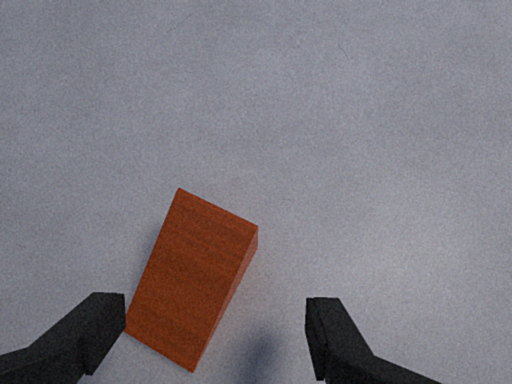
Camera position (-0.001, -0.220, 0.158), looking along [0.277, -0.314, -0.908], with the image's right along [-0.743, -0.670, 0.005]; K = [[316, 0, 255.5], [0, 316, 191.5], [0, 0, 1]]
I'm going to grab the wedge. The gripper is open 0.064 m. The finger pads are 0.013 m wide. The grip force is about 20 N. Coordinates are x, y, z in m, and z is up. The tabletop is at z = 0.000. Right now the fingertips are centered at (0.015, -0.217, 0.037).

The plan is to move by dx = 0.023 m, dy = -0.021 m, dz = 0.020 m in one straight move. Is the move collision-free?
Yes.

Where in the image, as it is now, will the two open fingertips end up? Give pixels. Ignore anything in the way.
(110, 208) and (298, 212)

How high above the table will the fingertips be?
0.058 m
